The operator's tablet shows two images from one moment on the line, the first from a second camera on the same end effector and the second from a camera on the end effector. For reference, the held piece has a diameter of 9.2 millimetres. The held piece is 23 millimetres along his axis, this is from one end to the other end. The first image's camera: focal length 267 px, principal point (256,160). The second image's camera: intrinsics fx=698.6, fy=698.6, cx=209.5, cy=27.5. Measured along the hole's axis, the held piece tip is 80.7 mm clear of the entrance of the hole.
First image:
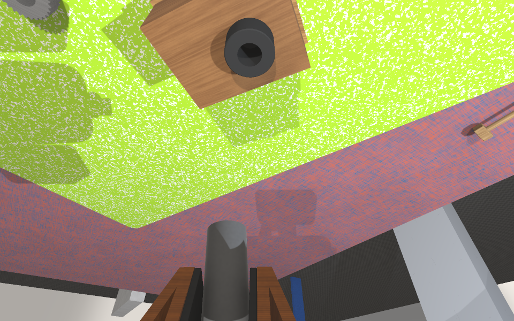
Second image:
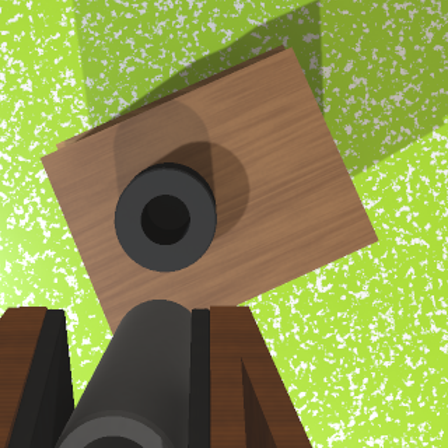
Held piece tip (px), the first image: (226,230)
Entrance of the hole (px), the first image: (249,55)
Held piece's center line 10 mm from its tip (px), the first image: (226,273)
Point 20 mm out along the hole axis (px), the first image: (248,81)
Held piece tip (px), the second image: (159,346)
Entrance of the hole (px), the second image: (165,219)
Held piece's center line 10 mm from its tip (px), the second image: (144,392)
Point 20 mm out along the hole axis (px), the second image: (158,239)
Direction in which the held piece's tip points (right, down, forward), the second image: [0.06, 0.06, 1.00]
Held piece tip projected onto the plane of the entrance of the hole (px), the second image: (185,210)
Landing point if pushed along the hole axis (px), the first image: (239,59)
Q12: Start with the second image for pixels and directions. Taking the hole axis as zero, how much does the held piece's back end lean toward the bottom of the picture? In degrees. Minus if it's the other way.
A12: +2
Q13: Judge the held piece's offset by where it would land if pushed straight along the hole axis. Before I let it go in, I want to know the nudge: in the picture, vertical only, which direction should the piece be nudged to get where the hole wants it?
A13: Down
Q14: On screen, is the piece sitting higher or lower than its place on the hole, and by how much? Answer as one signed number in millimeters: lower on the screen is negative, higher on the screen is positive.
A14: +1.9 mm
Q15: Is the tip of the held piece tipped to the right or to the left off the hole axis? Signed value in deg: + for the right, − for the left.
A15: +3
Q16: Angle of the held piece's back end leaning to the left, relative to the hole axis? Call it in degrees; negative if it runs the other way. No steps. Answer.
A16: +3
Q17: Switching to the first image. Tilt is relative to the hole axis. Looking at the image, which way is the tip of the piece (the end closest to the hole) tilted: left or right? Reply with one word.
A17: left
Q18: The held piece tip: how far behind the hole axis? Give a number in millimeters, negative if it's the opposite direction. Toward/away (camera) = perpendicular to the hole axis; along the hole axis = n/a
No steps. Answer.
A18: +2.3
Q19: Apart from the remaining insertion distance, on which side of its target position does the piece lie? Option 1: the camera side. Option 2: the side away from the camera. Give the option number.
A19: 2
